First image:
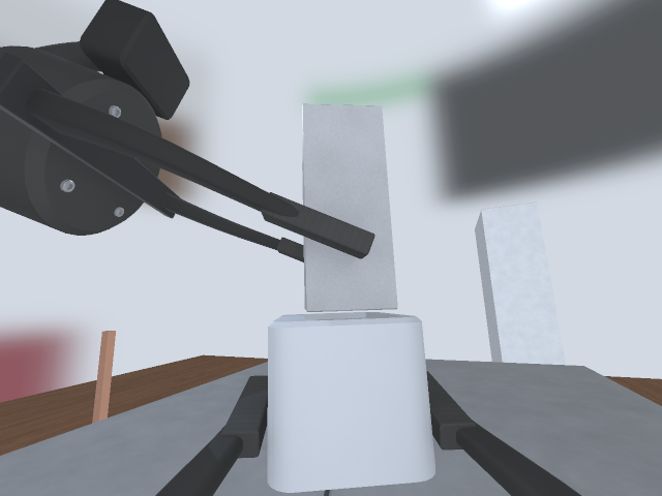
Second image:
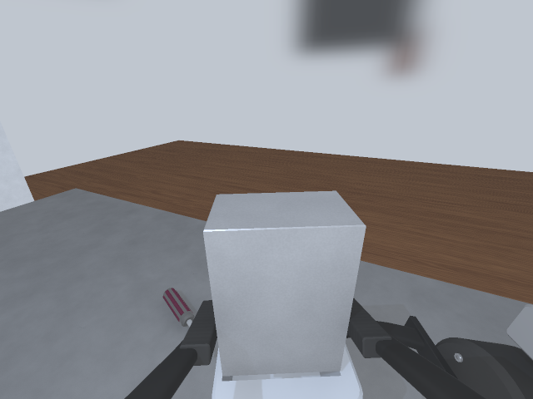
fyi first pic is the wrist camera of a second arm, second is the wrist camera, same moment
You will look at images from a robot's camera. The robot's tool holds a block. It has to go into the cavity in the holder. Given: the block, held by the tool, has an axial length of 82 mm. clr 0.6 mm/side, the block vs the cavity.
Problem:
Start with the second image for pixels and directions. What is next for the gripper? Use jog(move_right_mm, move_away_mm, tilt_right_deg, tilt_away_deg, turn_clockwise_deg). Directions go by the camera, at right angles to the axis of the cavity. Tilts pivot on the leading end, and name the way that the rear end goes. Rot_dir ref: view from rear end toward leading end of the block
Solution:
jog(0.0, 0.0, 0, 0, 0)
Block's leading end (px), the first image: (342, 309)
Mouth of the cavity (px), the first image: (342, 315)
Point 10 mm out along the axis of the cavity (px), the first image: (341, 292)
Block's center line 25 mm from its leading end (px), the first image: (339, 254)
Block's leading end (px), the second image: (278, 341)
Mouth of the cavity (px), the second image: (278, 345)
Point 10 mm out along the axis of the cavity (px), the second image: (278, 332)
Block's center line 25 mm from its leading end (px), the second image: (278, 308)
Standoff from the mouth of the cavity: 2.5 mm
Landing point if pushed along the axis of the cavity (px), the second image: (278, 345)
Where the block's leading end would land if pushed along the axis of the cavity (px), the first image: (342, 315)
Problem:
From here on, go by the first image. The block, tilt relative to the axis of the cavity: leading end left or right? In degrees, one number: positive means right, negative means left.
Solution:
0
